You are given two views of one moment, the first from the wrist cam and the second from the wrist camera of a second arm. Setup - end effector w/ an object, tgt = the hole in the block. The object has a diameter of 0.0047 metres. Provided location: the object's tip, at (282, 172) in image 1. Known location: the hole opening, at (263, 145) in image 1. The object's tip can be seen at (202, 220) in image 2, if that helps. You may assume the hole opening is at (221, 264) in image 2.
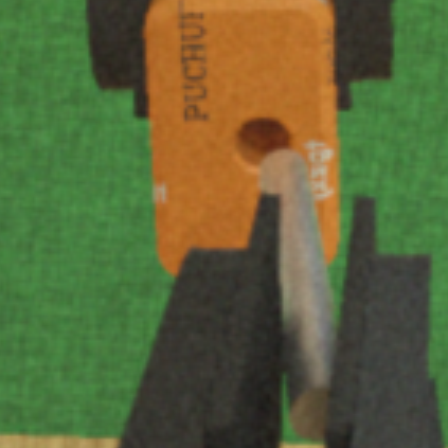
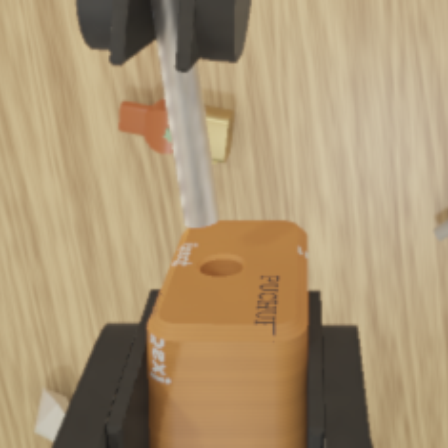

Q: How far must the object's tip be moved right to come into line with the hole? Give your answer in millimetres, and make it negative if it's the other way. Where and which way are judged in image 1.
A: -2
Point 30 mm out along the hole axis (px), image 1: (241, 357)
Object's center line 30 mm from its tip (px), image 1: (319, 400)
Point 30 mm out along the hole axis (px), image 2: (219, 37)
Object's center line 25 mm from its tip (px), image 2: (173, 29)
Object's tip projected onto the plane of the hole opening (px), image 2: (203, 268)
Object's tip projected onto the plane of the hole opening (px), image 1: (285, 135)
